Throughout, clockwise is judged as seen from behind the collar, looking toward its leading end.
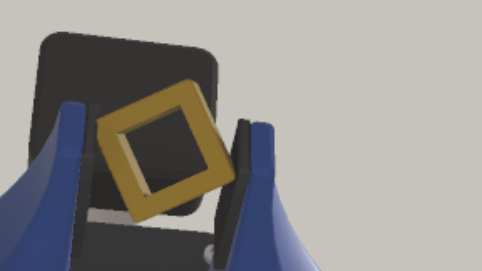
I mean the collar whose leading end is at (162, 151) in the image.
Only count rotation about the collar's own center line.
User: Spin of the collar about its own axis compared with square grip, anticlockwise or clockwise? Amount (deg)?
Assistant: Clockwise, 30°

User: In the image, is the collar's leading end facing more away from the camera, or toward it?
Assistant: Toward
